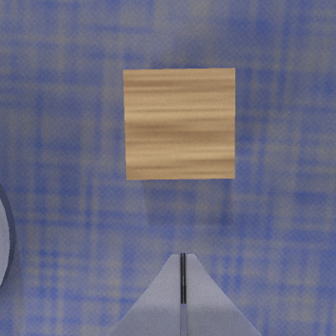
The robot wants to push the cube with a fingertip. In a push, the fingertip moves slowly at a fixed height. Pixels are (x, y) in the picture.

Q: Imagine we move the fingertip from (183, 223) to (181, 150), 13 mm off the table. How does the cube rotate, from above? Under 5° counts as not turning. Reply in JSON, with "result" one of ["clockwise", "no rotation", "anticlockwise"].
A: {"result": "no rotation"}
